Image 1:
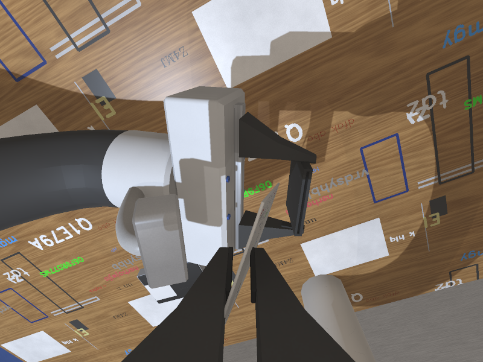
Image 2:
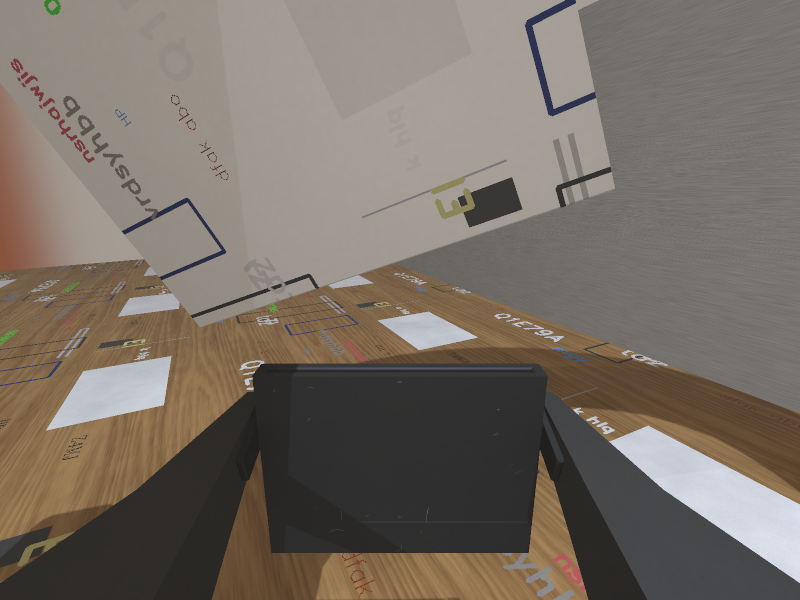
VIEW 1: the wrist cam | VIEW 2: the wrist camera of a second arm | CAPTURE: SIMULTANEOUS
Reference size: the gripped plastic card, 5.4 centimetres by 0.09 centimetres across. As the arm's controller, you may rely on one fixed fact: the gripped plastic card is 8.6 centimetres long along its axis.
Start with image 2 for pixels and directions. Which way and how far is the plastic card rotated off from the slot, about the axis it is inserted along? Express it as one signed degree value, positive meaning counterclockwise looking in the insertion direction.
-15°
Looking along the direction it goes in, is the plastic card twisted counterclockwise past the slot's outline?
No.
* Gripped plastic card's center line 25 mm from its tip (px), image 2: (237, 44)
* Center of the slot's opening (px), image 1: (302, 205)
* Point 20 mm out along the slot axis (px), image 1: (309, 222)
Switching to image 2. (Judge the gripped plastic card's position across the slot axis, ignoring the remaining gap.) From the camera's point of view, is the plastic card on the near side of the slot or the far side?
The near side.
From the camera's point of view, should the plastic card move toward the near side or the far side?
Toward the far side.
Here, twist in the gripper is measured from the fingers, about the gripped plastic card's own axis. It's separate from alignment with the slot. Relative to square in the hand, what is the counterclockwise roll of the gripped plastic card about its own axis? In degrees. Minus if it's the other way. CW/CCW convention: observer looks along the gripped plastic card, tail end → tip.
-18
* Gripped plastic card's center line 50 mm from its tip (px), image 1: (252, 248)
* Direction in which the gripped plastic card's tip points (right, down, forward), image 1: [0.20, -0.06, 0.98]
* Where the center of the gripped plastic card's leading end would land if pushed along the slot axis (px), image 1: (262, 199)
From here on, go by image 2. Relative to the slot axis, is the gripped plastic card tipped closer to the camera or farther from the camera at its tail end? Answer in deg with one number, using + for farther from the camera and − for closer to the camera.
-12
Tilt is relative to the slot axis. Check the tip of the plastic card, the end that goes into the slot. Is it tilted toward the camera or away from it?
Away from it
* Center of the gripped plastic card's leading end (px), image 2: (363, 272)
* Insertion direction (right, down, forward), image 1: [0.01, -0.48, 0.88]
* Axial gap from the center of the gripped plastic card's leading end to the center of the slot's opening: 26.7 mm
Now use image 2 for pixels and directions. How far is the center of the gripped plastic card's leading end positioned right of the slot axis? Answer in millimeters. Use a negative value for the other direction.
-5.3
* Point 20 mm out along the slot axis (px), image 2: (399, 274)
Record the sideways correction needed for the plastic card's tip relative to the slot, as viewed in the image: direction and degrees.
Left, 25°
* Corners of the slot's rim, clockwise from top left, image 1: (306, 172), (309, 172), (299, 233), (297, 233)
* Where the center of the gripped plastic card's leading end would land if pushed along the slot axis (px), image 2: (368, 466)
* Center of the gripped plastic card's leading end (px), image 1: (264, 222)
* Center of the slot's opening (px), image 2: (399, 369)
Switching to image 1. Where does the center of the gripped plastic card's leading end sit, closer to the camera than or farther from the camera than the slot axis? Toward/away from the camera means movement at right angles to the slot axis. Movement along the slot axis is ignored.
Closer
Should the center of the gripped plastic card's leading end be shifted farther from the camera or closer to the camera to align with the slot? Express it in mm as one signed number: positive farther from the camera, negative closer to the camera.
+12.6
